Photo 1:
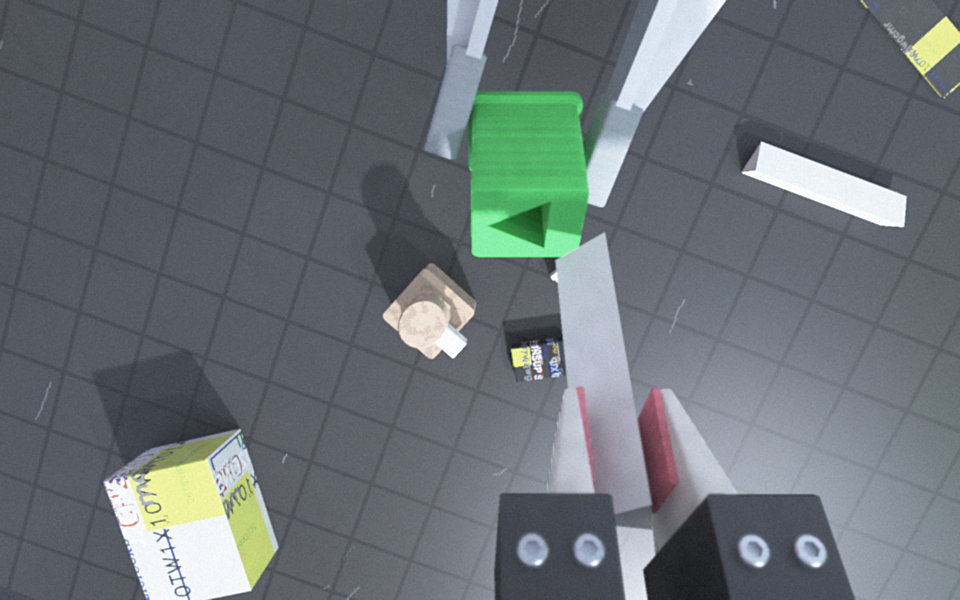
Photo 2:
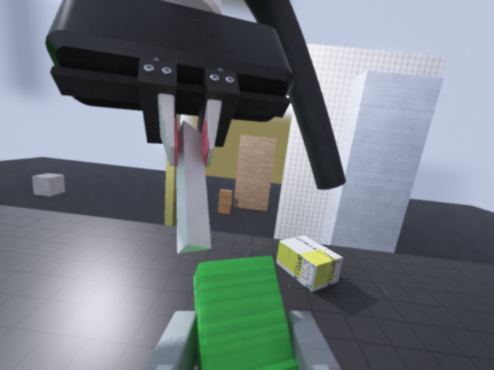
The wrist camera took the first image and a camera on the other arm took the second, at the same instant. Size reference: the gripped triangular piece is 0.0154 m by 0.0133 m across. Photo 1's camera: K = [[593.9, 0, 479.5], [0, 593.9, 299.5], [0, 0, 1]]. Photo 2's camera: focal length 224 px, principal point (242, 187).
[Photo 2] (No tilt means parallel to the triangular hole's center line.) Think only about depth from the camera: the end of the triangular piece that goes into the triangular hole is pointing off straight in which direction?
Away from the camera
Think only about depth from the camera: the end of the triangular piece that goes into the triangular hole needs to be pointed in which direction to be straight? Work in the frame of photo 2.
Toward the camera
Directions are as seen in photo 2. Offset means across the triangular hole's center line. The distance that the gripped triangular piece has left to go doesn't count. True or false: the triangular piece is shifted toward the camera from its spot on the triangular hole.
True
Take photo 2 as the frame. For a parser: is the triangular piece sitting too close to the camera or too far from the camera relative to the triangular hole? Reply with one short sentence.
It is too close to the camera.
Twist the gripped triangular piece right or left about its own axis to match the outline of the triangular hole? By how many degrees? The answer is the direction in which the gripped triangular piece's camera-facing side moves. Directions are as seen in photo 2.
left, 13°
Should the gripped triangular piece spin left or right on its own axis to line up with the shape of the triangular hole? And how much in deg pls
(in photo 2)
left, 13°
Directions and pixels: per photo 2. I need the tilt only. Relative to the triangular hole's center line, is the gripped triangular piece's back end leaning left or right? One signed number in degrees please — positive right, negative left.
0
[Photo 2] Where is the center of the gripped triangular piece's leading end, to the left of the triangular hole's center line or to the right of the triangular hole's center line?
left
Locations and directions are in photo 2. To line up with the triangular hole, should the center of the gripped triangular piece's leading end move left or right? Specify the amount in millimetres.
right, 16 mm
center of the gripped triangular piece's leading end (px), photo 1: (589, 255)
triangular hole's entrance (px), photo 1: (527, 226)
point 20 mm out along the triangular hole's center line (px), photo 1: (530, 286)
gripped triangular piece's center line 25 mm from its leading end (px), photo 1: (601, 334)
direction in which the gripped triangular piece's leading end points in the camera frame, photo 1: [0.00, -0.79, 0.61]
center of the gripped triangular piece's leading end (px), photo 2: (192, 249)
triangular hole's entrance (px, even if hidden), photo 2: (230, 266)
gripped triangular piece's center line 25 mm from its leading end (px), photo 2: (190, 197)
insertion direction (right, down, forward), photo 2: [0.16, 0.85, -0.50]
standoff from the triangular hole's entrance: 9 mm
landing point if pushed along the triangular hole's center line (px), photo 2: (193, 271)
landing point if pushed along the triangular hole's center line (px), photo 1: (586, 228)
